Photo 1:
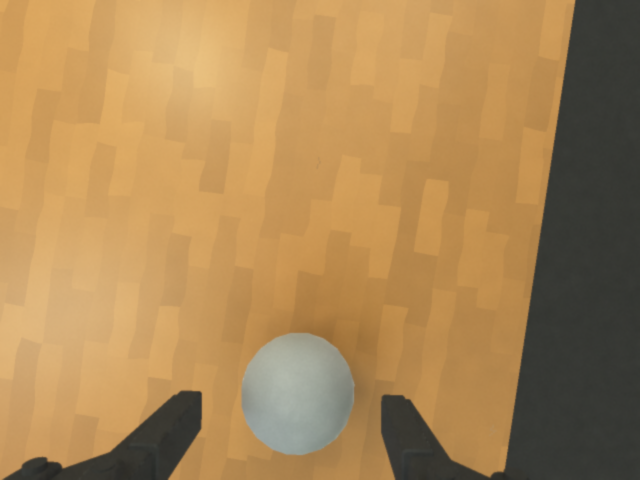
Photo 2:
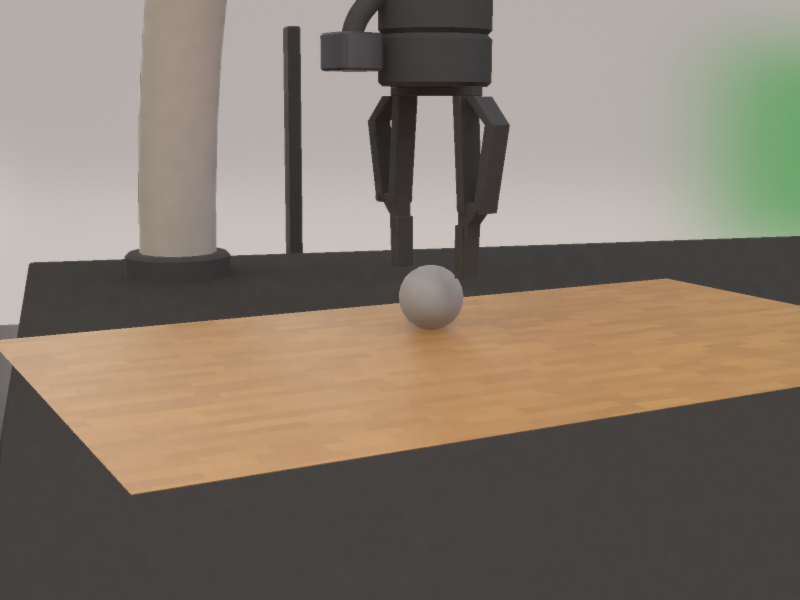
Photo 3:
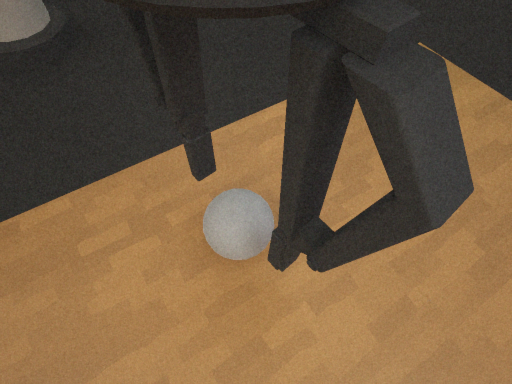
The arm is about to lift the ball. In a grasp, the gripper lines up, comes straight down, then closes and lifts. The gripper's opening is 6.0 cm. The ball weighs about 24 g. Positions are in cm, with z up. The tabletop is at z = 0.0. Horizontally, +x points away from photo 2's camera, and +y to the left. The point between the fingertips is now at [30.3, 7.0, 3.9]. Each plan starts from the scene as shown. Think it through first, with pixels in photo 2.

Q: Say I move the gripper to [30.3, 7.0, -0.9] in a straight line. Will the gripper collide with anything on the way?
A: Path of the gripper's tip: [432, 271] to [432, 342]
Height above the table: 3.9 cm to -0.9 cm
After 3.9 cm, a finger hits the table at [397, 323].
Answer: Yes

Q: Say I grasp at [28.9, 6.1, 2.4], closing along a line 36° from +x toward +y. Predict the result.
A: Open fingertips: [420, 290] and [477, 303]
Their height above the table: 2.4 cm
Way in: a finger hits the ball at [422, 269].
Answer: A finger hits the ball on the way in.

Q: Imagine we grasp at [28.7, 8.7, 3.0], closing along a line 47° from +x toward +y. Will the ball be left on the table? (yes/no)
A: Open fingertips: [374, 282] and [442, 293]
Their height above the table: 3.0 cm
Way in: clear.
The fingers overlap it by 0.4 cm from their tips.
They meet a corner or a slope.
That's too steep for friction to hold.
Answer: yes

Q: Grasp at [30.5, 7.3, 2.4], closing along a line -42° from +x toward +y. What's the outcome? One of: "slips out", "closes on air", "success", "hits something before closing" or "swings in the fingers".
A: Open fingertips: [398, 297] and [456, 286]
Their height above the table: 2.4 cm
Way in: clear.
The fingers overlap it by 1.8 cm from their tips.
Width at the pads: 4.1 cm
Once gripped, the pads press on it about 10° from head-on.
Weight: about 24 g
Center of mass: [431, 297], 0.3 cm horizontally from the middle of where it's gripped
The pads can hold that.
Answer: success

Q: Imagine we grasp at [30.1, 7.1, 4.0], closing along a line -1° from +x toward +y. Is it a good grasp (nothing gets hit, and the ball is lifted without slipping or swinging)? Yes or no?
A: Open fingertips: [432, 276] and [431, 263]
Their height above the table: 4.0 cm
Way in: clear.
The fingers overlap it by 0.3 cm from their tips.
They meet a corner or a slope.
That's too steep for friction to hold.
Answer: No

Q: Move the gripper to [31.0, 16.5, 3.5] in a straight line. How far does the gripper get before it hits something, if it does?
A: Path of the gripper's tip: [432, 271] to [290, 275]
Height above the table: 3.9 cm to 3.5 cm
Nothing is in the way.
Answer: All the way
